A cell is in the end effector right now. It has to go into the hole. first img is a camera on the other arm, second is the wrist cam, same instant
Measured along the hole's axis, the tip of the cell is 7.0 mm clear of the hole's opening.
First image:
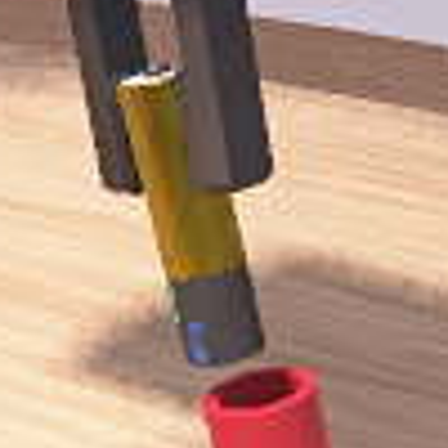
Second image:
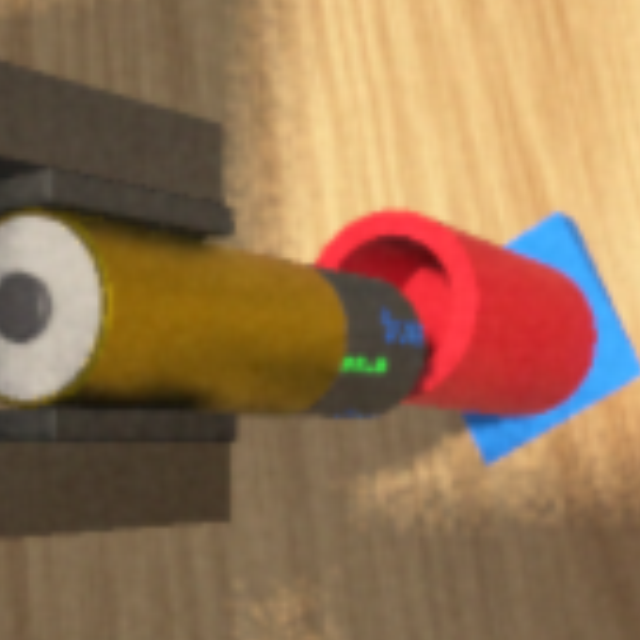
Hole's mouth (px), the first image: (258, 391)
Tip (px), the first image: (226, 352)
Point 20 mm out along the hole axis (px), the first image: (233, 284)
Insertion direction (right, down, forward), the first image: [0.24, 0.86, 0.45]
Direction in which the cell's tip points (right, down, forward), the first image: [0.24, 0.88, 0.42]
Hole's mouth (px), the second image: (388, 305)
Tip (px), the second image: (363, 348)
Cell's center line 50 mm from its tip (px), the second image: (26, 308)
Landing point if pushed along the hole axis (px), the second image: (393, 353)
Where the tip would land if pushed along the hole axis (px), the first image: (235, 389)
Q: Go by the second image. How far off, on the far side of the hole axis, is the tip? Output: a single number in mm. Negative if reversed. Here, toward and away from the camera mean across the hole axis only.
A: -2
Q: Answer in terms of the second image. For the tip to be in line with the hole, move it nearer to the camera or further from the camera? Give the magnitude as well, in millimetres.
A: Further, 2 mm
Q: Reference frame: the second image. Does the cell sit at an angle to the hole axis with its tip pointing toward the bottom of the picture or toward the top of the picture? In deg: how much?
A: Up, 2 degrees
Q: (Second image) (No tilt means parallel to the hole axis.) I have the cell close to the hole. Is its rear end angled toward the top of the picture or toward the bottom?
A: Bottom
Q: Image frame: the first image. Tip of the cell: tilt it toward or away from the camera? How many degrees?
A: Away, 2°
